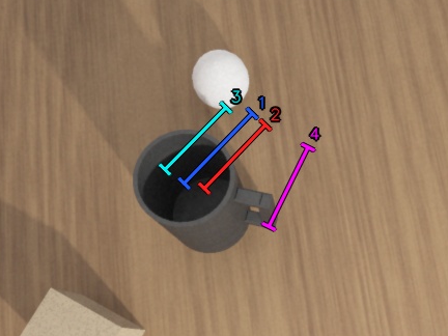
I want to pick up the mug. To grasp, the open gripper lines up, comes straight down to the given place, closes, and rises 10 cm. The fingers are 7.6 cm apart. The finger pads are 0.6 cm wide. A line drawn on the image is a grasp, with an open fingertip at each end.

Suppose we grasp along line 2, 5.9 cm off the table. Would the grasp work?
Yes
